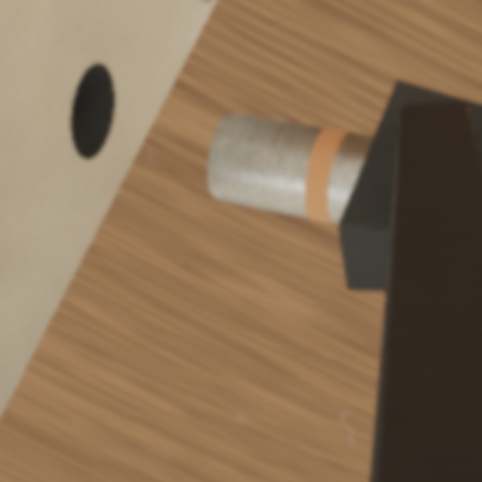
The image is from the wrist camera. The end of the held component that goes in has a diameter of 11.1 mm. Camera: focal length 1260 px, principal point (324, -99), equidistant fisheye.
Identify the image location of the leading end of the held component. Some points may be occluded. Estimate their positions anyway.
(225, 156)
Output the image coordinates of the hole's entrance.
(93, 111)
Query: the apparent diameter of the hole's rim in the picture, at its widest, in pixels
97
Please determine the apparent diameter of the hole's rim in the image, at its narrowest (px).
43
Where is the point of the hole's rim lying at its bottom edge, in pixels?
(86, 159)
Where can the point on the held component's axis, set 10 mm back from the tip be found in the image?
(301, 170)
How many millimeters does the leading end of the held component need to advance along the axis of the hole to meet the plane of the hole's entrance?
19.0 mm
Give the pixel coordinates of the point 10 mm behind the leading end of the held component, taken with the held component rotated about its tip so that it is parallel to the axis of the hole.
(302, 167)
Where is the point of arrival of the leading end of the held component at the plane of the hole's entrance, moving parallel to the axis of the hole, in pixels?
(87, 135)
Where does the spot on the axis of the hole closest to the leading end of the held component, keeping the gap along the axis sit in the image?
(230, 131)
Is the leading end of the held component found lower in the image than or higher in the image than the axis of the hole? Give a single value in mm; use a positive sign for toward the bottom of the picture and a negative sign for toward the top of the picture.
3.1
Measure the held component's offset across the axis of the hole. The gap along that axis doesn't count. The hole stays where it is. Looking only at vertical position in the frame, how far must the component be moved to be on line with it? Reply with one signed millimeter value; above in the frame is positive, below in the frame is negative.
+3.1 mm
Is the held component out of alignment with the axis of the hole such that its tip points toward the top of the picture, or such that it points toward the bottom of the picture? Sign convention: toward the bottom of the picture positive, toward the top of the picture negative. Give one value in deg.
-2.3
